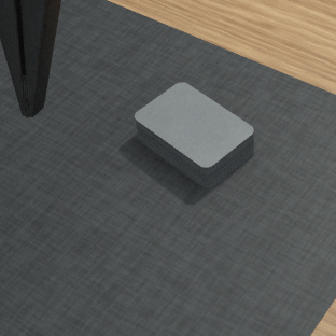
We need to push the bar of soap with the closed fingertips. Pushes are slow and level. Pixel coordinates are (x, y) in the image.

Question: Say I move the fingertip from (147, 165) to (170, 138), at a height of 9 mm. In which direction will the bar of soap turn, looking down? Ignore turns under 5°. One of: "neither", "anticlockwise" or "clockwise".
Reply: clockwise
